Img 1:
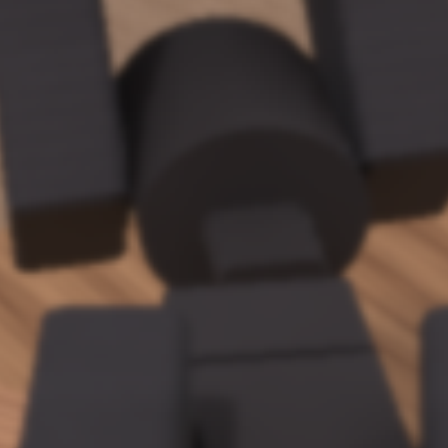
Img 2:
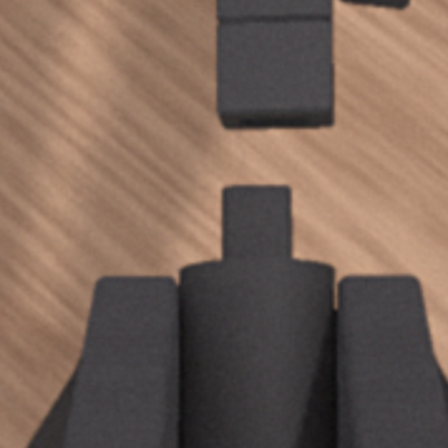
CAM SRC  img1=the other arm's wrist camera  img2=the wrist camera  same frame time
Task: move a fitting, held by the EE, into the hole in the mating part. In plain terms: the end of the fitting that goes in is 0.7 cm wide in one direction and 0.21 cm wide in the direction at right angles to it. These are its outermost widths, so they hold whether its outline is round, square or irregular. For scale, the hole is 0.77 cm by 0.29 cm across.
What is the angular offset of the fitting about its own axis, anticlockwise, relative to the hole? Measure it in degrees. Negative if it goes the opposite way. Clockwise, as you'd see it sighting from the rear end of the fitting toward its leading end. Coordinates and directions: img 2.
-2
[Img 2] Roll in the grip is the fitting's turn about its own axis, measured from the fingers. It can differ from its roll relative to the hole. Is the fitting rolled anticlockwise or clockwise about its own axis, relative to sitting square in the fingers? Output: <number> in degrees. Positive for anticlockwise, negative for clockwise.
3
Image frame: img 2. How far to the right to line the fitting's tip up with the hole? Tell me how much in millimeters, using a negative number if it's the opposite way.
2.0
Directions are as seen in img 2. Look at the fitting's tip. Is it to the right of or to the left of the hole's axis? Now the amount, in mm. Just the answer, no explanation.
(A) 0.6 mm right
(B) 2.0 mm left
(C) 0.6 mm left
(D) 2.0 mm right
B
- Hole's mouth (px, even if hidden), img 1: [256, 330]
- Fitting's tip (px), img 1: [273, 277]
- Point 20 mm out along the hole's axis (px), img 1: [215, 192]
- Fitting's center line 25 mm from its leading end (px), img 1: [221, 121]
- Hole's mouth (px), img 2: [276, 121]
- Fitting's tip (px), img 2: [256, 187]
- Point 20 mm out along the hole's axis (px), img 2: [277, 323]
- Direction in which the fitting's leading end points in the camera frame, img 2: [-0.01, -0.96, 0.28]
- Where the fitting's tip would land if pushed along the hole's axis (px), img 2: [256, 121]
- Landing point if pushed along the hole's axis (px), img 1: [289, 326]
